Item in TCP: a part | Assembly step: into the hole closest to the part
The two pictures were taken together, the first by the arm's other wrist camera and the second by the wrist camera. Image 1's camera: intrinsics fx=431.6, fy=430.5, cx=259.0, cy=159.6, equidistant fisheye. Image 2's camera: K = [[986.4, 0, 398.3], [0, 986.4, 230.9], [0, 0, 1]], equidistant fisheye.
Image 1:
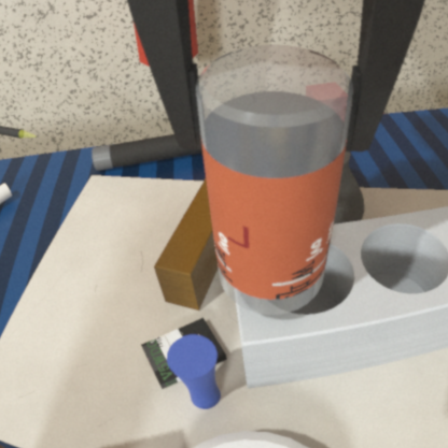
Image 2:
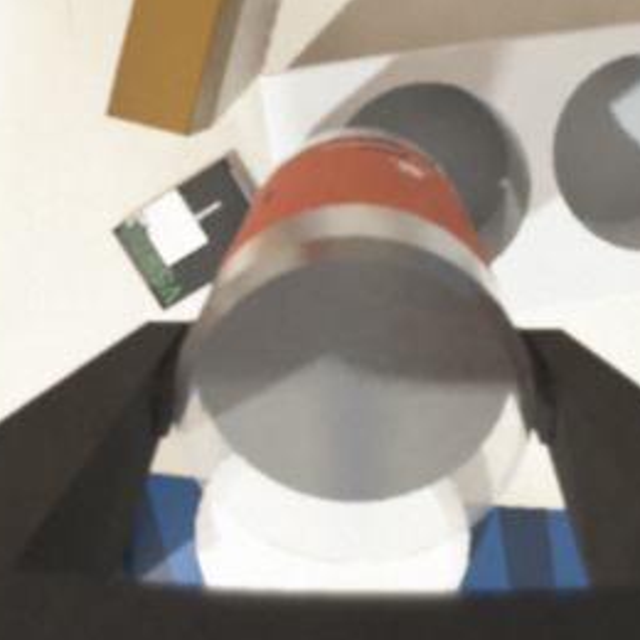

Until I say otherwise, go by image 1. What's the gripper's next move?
Swing the part's back end 4 degrees away from the camera, pivoting on its leading end. Shift the part 13.9 mm right and 8.5 mm away from the camera. Then guide it straight in.
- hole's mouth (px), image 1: (305, 273)
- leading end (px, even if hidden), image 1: (271, 272)
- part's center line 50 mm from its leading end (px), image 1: (273, 180)
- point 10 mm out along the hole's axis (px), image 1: (306, 258)
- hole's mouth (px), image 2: (429, 185)
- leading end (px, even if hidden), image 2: (357, 230)
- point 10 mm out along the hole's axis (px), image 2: (431, 191)
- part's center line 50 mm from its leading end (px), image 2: (355, 312)
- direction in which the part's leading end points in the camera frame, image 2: [-0.04, -0.24, 0.97]
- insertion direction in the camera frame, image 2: [-0.01, -0.17, 0.99]
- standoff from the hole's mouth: 10.8 mm
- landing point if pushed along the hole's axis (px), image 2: (358, 221)
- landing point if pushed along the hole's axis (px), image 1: (271, 288)
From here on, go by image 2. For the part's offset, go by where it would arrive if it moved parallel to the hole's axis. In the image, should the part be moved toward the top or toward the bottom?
Top
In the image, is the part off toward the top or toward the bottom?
Bottom
